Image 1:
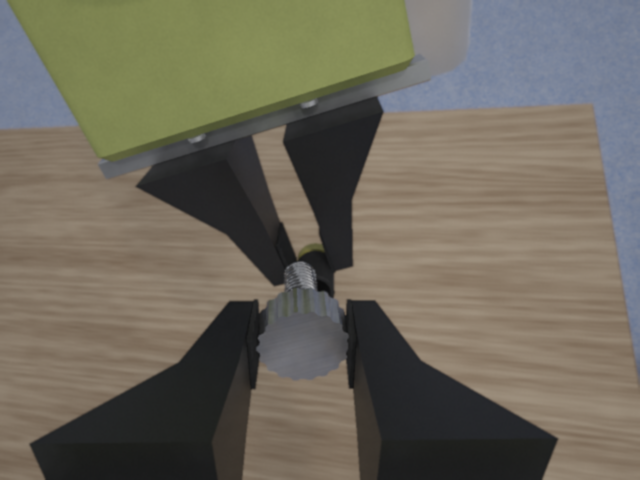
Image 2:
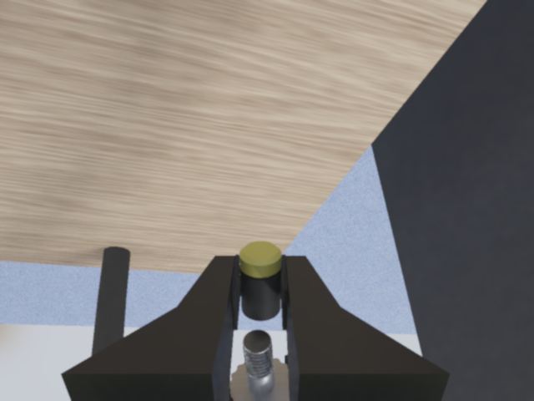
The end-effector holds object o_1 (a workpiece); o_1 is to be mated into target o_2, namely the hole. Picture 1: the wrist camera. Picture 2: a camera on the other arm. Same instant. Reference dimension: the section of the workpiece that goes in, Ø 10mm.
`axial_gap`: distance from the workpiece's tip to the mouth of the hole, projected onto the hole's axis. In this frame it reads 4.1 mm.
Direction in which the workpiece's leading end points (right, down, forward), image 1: [-0.07, -0.52, 0.85]
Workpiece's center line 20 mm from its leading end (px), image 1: [301, 315]

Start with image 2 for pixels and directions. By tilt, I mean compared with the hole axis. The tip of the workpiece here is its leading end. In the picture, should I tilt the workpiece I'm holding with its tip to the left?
No

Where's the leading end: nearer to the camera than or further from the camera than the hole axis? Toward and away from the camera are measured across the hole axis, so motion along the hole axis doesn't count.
Nearer

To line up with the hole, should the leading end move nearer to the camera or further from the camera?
Further
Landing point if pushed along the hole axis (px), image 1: [300, 267]

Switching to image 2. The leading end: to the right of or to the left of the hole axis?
Left
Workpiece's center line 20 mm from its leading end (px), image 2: [261, 378]
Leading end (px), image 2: [256, 340]

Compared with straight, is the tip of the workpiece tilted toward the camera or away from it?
The tip is tilted 5° toward the camera.

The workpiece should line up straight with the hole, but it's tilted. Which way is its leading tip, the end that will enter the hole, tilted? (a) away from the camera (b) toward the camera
b
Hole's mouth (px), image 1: [314, 293]
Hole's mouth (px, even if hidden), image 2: [261, 308]
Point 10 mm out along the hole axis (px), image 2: [261, 329]
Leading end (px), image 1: [299, 274]
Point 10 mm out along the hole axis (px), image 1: [313, 311]
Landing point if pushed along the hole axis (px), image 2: [256, 331]

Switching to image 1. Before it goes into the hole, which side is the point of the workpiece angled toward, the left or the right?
It's angled toward the left.

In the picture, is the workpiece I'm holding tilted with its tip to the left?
Yes
